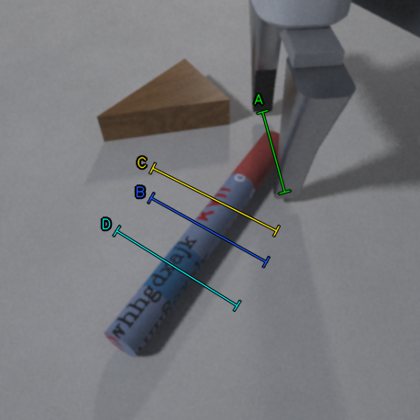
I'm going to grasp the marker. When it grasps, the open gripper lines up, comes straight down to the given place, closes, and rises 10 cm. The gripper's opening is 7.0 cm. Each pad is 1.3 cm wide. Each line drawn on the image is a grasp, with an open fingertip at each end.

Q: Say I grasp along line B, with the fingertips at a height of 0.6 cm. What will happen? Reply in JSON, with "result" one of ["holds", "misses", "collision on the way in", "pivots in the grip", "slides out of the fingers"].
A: {"result": "holds"}
